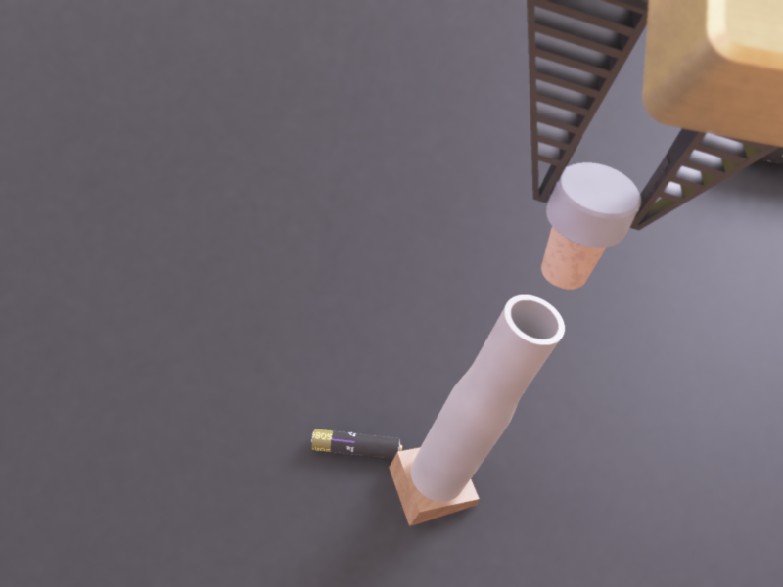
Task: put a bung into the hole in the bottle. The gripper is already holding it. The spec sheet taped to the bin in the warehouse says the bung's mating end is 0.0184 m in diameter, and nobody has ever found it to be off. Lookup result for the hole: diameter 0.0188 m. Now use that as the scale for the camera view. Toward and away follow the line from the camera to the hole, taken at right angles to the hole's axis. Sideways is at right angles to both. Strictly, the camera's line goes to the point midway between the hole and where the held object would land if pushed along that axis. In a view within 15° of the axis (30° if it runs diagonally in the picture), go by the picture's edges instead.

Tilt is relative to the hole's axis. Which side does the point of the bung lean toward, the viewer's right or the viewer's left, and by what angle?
The viewer's right, 6.5°

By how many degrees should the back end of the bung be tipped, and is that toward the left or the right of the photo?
6.5°, toward the right.

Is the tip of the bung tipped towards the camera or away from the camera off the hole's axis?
Away

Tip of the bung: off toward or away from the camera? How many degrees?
Away, 4.1°

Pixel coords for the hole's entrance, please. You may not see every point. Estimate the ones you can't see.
x=534, y=319

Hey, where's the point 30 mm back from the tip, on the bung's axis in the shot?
x=592, y=204

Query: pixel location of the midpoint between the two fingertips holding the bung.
x=586, y=210

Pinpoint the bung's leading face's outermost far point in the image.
x=571, y=259

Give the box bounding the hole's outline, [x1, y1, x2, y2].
[510, 299, 558, 339]

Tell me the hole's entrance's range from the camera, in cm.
26.3 cm

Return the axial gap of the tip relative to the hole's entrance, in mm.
25.3 mm

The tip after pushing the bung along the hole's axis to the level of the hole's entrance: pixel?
x=534, y=319

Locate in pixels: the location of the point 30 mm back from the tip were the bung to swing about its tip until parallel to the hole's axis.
x=604, y=206

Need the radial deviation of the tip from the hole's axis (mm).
0.1 mm
